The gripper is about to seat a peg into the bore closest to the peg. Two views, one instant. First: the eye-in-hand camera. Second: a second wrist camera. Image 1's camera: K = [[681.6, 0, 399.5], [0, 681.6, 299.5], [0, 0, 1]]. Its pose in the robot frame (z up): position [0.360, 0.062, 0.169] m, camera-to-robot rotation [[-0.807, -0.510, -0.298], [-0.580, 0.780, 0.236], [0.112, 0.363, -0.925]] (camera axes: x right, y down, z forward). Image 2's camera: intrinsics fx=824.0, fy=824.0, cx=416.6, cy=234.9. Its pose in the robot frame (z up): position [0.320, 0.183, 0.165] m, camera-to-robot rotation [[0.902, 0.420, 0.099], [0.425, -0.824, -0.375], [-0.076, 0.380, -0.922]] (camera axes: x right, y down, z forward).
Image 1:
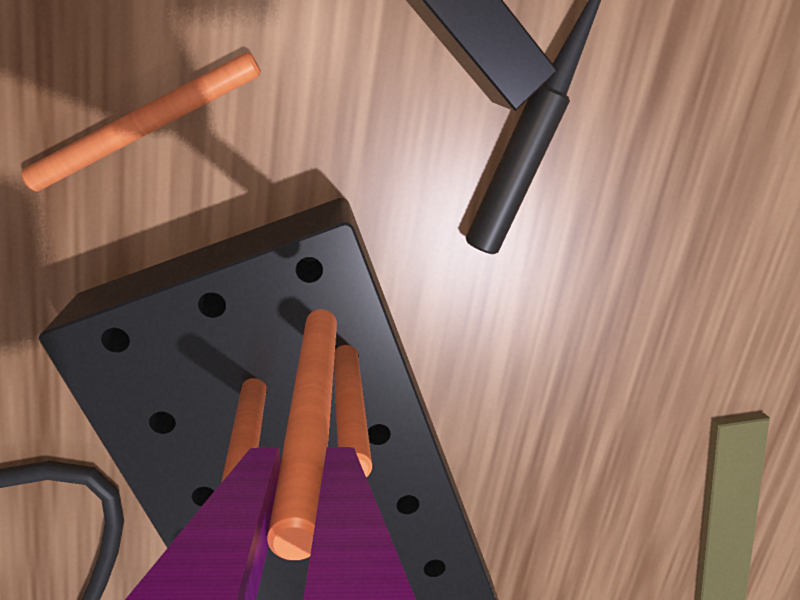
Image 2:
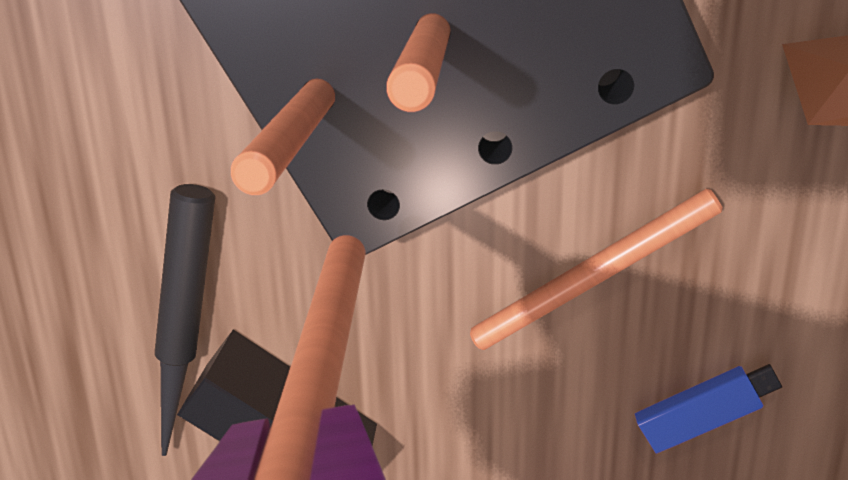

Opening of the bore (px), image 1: (309, 269)
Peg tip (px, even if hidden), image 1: (321, 321)
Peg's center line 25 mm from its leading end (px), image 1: (315, 371)
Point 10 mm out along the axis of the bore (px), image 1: (308, 282)
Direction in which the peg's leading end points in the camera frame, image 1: [-0.06, -0.37, 0.93]
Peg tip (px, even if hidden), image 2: (347, 251)
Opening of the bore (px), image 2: (383, 204)
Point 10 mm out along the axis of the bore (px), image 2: (378, 220)
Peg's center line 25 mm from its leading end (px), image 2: (332, 309)
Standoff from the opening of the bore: 31.0 mm
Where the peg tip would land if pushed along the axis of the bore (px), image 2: (368, 196)
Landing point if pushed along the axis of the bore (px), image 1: (320, 277)
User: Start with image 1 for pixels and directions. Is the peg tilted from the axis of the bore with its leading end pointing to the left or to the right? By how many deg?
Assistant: 3° right
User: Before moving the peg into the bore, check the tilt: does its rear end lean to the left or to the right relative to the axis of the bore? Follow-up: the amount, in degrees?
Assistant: 3° left
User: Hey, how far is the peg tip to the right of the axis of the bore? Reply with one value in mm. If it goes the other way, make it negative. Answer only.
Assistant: 3.2
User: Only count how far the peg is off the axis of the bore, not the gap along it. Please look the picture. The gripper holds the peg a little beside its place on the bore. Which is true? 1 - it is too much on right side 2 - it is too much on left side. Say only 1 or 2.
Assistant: 1
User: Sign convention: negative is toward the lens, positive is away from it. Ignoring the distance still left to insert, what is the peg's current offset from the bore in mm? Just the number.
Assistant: 2.3
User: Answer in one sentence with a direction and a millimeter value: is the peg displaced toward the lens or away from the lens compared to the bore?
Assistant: It is displaced 2.3 mm away from the lens.
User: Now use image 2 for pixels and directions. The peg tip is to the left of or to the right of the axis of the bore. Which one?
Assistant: Left
